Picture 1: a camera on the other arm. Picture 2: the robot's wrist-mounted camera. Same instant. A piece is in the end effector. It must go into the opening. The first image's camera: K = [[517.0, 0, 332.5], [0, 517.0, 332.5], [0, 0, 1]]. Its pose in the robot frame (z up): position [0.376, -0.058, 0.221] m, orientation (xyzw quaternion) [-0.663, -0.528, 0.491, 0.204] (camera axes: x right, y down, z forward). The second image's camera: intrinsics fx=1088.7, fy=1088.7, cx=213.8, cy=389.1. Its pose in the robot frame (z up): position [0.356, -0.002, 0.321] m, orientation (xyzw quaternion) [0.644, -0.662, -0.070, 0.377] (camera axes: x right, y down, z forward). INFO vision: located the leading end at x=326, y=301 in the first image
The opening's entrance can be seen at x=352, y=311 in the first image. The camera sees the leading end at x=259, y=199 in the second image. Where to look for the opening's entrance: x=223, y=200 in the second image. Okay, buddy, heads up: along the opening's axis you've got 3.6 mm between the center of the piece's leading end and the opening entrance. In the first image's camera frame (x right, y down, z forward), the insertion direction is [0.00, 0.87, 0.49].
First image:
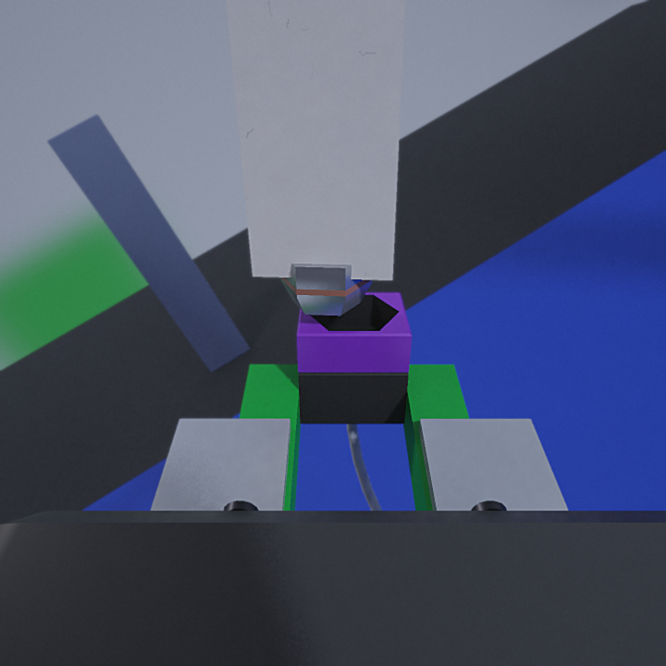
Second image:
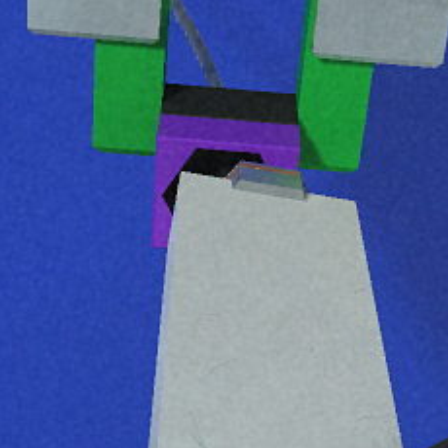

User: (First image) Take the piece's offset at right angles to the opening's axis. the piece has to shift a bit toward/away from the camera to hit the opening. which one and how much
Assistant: away, 3 mm
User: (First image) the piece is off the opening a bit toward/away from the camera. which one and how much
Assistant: toward, 3 mm
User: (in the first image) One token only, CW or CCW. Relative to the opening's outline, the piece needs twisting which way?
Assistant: CCW
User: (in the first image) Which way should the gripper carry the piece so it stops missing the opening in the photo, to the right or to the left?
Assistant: It should carry it to the right.
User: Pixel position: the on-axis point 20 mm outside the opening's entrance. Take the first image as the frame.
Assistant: x=354, y=223
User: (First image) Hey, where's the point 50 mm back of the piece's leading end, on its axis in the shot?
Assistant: x=320, y=32
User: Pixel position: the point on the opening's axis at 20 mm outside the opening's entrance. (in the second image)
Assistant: x=220, y=260
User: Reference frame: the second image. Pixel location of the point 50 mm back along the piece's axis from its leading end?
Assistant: x=266, y=380
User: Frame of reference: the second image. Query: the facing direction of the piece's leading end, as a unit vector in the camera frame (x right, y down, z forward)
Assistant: [0.01, -0.60, 0.80]
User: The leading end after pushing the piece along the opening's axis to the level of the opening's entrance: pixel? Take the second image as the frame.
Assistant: x=259, y=189
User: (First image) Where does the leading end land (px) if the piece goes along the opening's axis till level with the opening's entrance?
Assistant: x=326, y=317
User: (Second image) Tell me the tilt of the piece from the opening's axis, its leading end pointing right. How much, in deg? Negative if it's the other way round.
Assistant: -1
